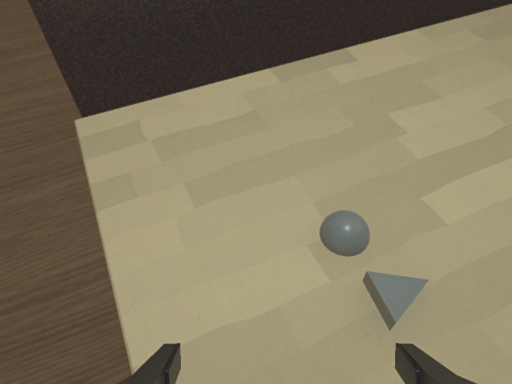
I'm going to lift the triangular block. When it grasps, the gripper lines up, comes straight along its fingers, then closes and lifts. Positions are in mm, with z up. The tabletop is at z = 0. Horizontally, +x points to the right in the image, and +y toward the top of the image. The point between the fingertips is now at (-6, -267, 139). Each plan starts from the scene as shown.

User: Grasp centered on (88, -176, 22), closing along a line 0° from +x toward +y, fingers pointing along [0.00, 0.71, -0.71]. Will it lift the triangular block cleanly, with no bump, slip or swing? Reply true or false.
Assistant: false

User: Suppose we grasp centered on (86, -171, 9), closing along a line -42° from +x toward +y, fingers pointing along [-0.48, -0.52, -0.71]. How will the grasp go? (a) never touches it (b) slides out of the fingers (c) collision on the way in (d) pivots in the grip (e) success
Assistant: c
